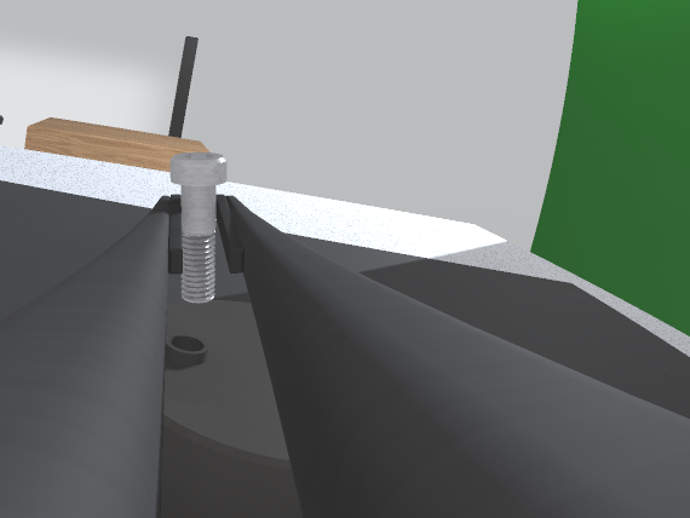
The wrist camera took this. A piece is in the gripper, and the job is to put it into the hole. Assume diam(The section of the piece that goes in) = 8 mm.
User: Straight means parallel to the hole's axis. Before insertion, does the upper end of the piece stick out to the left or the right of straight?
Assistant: left
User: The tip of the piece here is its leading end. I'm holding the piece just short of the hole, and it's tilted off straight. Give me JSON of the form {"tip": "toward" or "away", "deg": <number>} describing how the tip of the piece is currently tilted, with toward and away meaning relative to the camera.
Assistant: {"tip": "away", "deg": 3.3}
